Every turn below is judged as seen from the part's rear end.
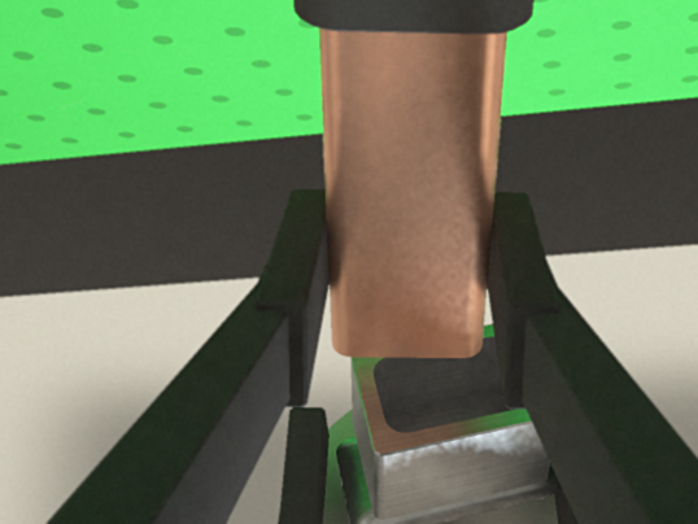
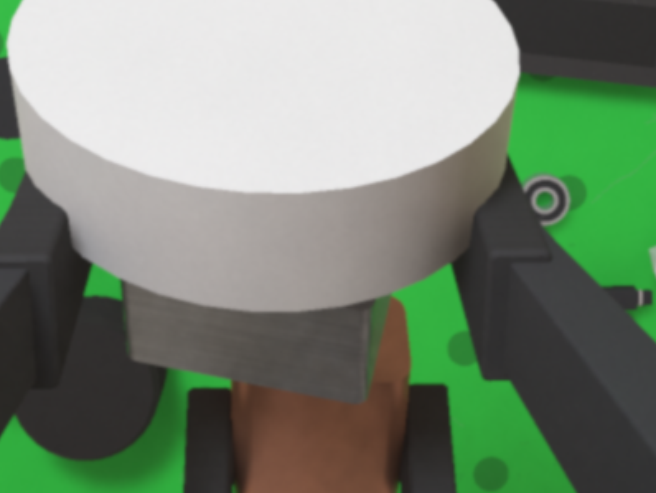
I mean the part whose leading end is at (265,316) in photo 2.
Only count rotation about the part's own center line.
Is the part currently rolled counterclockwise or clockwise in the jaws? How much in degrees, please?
14° clockwise

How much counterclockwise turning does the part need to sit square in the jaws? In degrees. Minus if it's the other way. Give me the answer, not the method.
14
